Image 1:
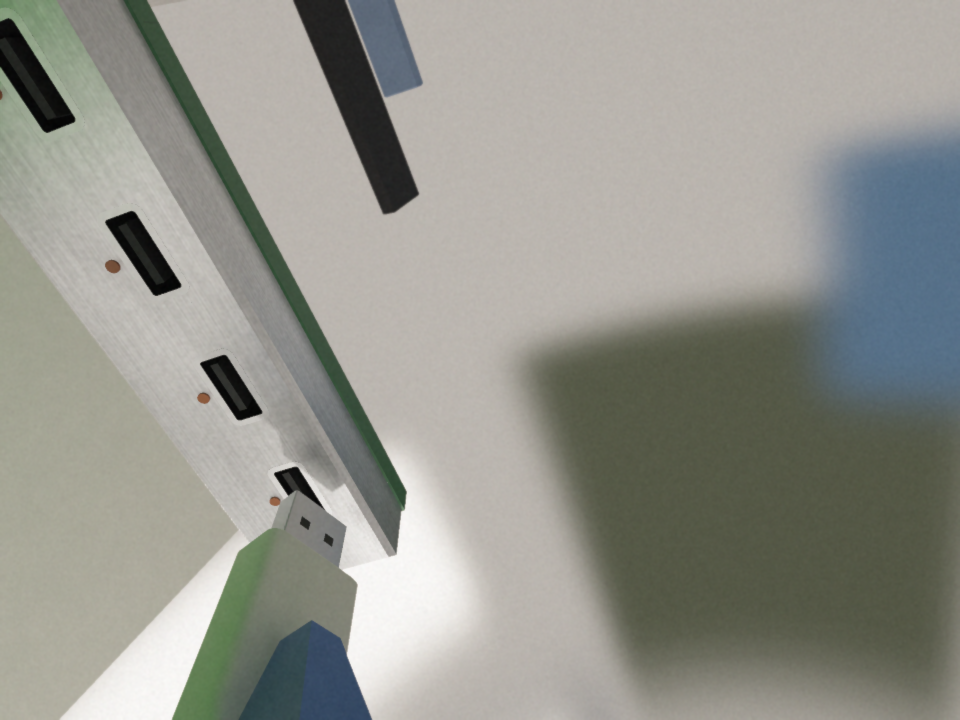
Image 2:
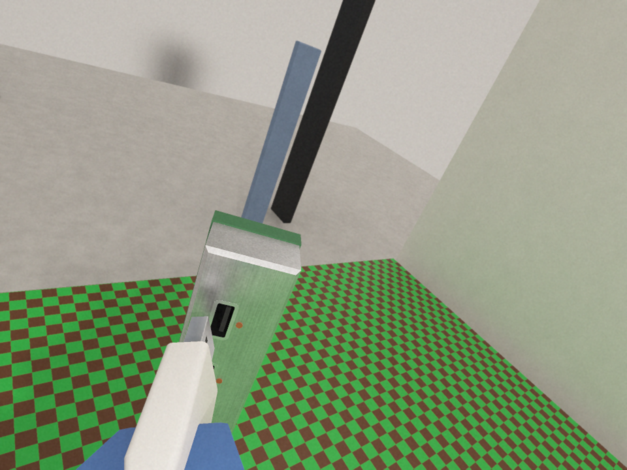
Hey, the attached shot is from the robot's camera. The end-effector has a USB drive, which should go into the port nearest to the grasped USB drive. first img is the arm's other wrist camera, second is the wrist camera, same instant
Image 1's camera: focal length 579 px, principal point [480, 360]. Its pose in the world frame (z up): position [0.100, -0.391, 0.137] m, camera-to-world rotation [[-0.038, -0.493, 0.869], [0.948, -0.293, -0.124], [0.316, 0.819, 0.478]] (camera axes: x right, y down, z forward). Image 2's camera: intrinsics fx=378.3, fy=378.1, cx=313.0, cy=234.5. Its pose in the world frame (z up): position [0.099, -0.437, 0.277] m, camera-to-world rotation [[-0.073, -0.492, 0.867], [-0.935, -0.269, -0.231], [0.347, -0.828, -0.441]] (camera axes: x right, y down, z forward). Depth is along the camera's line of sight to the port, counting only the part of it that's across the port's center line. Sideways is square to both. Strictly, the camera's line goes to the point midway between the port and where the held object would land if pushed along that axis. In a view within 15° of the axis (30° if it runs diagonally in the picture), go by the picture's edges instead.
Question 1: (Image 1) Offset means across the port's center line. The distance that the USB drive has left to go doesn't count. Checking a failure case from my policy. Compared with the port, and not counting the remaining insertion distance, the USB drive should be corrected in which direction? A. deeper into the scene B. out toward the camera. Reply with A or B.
A
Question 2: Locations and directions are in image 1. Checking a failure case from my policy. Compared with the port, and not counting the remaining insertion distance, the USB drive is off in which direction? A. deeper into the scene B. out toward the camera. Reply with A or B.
B
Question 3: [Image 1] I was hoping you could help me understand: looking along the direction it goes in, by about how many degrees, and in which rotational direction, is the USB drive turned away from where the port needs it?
21° counterclockwise
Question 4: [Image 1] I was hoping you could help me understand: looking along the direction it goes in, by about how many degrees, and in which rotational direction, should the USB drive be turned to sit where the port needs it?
21° clockwise
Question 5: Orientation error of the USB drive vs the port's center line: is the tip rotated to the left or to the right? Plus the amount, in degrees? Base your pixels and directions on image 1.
Left, 1 degree
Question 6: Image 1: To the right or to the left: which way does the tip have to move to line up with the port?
Left
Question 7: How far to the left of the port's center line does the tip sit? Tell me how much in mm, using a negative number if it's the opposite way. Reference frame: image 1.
-3.4
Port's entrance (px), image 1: [300, 493]
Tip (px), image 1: [314, 514]
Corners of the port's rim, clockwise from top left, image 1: [272, 472], [297, 465], [327, 512], [303, 519]
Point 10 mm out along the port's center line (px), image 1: [287, 533]
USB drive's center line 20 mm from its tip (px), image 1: [288, 611]
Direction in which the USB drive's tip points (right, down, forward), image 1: [-0.06, -0.49, 0.87]
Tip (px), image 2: [203, 332]
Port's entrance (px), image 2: [221, 320]
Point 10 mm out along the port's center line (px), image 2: [216, 346]
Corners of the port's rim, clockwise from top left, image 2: [217, 302], [235, 306], [224, 337], [207, 334]
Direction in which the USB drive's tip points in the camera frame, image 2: [-0.06, -0.49, 0.87]
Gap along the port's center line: 6.5 mm
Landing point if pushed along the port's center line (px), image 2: [207, 316]
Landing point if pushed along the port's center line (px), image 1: [321, 489]
